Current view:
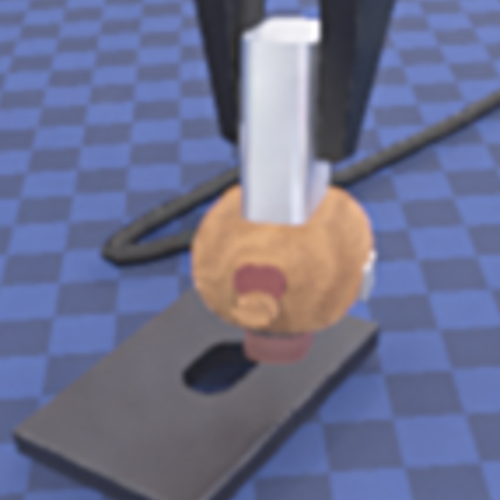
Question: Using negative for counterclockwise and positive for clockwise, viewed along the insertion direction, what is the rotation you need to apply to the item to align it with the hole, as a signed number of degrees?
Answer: +20.6°
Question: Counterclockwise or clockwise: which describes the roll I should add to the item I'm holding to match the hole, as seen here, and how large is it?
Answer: Clockwise, 20.6°.
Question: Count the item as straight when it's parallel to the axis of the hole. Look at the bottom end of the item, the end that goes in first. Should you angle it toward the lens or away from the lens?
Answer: away
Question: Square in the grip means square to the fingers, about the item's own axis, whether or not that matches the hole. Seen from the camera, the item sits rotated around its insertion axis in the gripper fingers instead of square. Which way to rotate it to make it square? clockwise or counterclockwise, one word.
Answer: clockwise
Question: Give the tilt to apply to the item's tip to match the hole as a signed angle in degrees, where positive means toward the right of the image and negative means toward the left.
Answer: +4.2°
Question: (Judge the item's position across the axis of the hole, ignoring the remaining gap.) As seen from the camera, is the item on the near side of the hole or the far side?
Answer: near
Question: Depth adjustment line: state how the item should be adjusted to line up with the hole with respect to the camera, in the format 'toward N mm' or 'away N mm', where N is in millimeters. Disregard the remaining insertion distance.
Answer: away 8.8 mm
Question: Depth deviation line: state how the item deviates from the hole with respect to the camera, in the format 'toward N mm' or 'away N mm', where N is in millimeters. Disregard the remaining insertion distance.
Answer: toward 8.8 mm
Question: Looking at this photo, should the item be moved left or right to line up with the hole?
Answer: It should be moved left.
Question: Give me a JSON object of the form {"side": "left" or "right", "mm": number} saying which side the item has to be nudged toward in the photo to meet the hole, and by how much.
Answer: {"side": "left", "mm": 11.3}
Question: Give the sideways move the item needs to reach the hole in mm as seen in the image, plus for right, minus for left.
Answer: -11.3 mm
